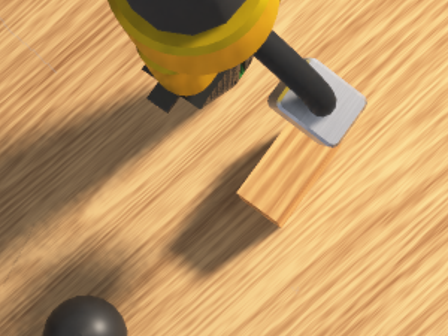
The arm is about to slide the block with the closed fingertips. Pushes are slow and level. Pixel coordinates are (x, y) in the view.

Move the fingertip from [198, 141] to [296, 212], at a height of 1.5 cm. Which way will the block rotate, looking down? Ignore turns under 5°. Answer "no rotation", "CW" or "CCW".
CCW
